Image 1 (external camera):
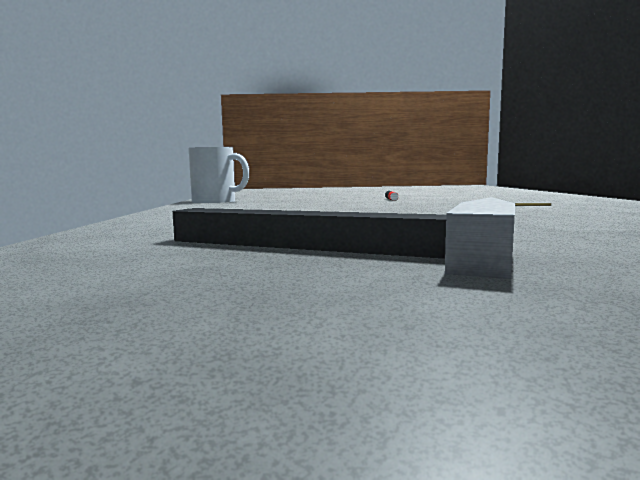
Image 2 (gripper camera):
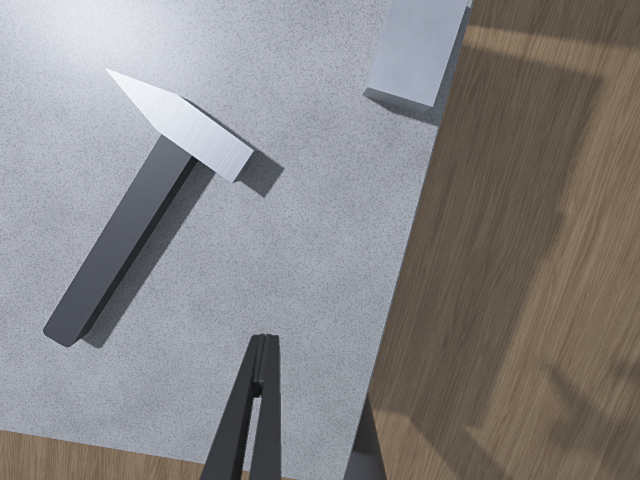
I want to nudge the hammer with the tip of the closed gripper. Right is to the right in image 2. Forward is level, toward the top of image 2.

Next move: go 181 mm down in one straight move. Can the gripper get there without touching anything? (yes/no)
yes
